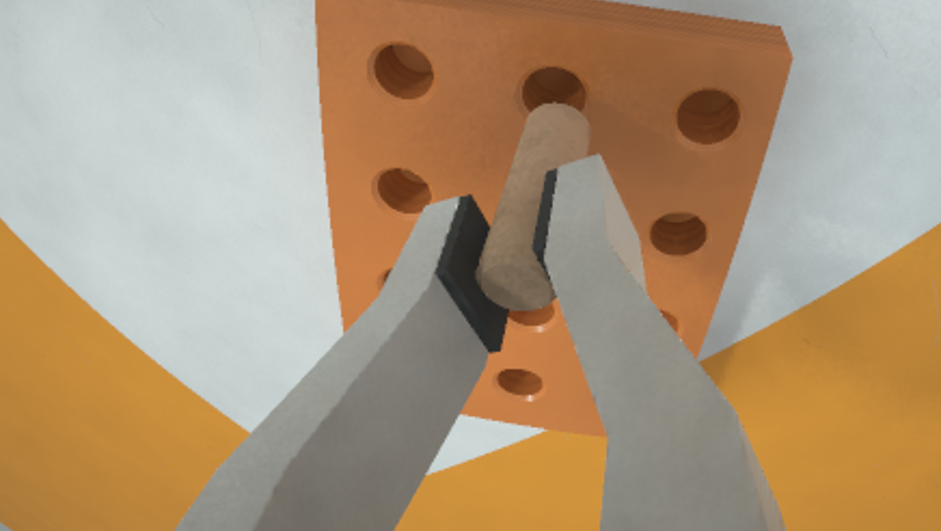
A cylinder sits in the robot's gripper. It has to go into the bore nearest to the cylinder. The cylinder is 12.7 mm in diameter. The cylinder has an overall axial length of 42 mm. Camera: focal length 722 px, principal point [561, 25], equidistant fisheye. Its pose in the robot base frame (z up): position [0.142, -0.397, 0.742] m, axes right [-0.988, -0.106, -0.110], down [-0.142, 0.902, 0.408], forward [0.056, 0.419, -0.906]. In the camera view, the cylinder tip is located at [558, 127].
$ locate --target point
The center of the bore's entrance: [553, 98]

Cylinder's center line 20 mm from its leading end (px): [541, 194]
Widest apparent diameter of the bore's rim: 65 px
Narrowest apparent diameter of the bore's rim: 56 px
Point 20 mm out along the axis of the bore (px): [539, 155]
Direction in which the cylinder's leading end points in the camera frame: [0.15, -0.46, 0.88]
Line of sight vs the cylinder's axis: 37°
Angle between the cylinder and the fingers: 7°
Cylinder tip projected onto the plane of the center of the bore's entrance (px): [562, 111]
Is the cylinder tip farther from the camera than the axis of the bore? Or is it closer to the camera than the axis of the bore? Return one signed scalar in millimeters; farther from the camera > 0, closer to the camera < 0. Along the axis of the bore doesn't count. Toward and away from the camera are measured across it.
2.5
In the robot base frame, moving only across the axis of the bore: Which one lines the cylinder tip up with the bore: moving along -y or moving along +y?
-y
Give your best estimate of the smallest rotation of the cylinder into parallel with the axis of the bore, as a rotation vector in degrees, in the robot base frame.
[4, -2, 0]
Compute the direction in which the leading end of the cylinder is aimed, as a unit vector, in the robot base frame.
[-0.03, -0.06, -1.00]
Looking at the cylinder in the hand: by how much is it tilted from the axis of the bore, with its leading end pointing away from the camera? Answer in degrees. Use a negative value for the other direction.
-4
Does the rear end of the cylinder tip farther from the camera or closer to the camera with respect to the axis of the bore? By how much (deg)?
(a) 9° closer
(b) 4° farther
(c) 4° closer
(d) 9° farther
b
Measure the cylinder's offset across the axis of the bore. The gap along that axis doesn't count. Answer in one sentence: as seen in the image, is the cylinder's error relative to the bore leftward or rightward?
Its error is rightward.
